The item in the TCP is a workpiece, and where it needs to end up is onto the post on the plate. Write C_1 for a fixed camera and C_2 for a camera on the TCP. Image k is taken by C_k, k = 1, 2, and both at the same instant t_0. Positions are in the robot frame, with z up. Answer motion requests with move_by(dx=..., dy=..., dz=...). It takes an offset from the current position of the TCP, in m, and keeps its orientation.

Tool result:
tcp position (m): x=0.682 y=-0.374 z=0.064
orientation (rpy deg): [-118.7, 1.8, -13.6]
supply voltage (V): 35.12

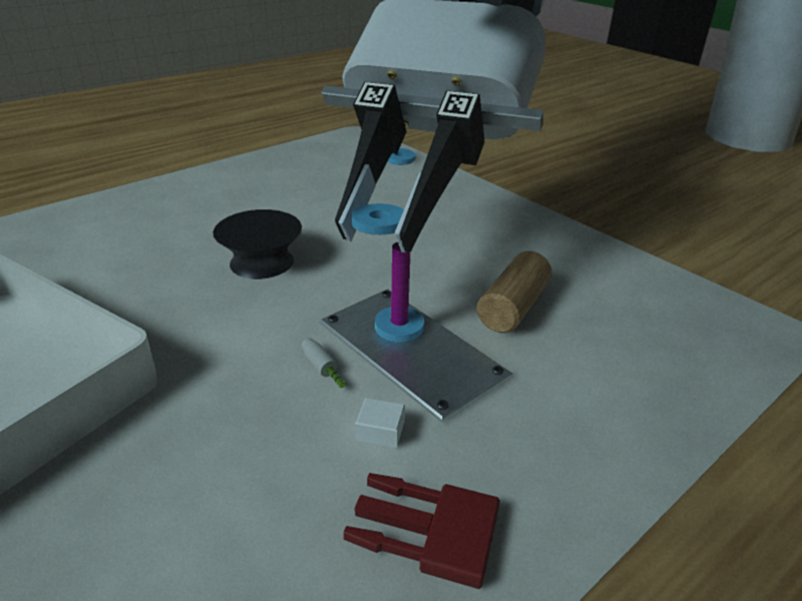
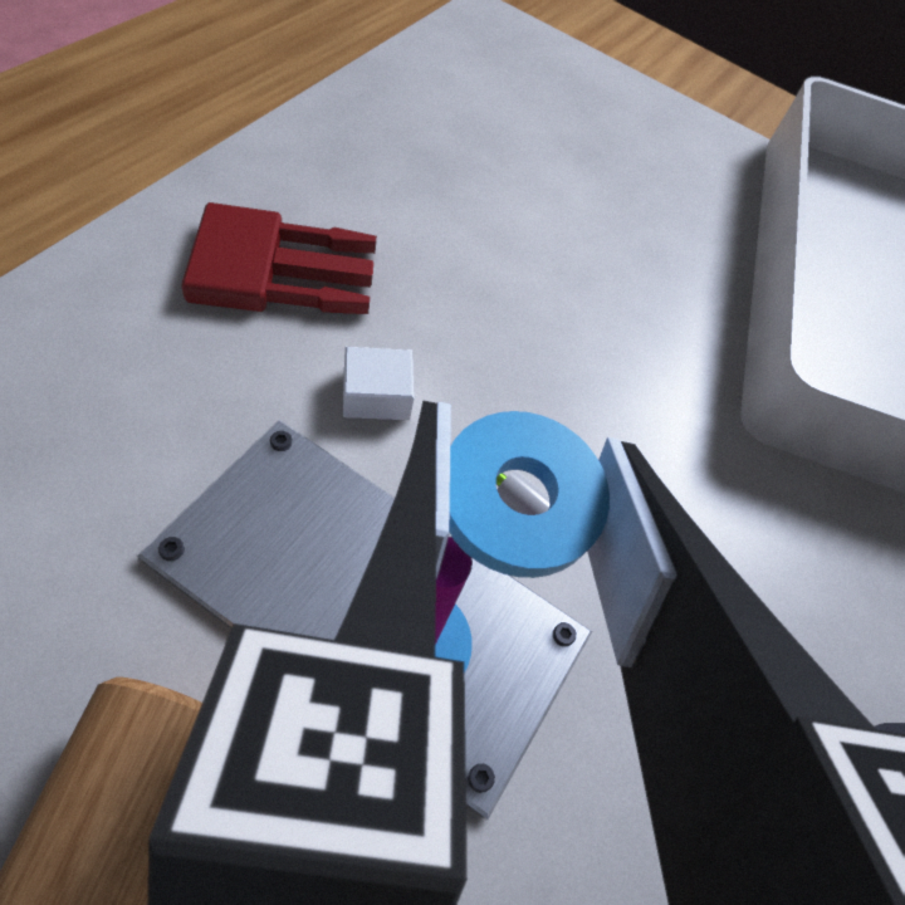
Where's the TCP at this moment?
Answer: x=0.682 y=-0.374 z=0.064
